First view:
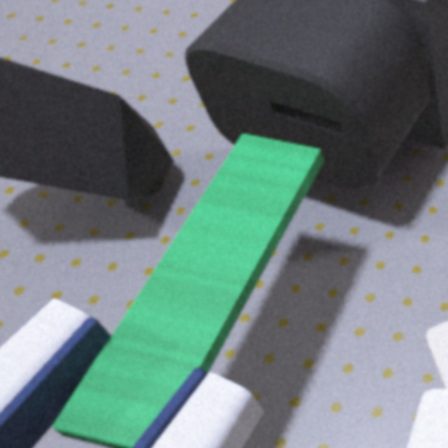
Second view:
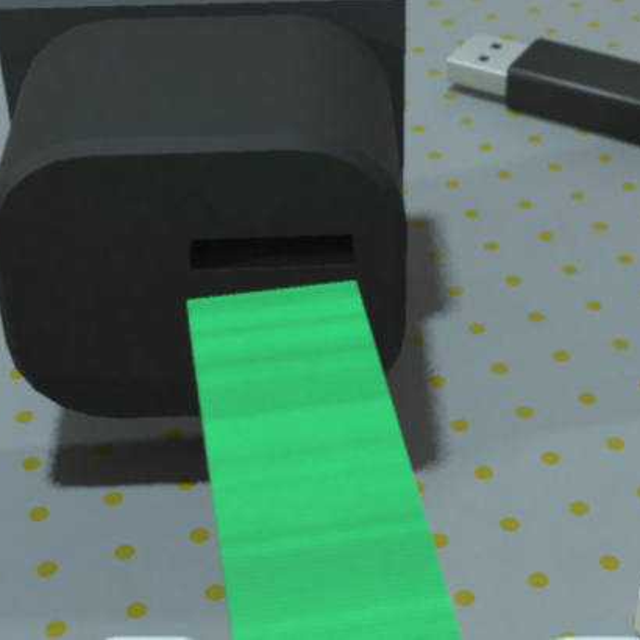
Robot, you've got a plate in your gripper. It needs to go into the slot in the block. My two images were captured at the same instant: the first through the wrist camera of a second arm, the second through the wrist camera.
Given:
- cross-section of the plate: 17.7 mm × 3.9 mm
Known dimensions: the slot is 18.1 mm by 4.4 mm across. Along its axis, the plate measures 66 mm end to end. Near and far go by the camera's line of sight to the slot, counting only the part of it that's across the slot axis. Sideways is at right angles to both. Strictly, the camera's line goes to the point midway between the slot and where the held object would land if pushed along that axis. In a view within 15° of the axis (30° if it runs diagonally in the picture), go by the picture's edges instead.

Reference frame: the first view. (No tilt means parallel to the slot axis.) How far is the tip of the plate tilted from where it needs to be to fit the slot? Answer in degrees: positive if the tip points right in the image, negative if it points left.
-6°
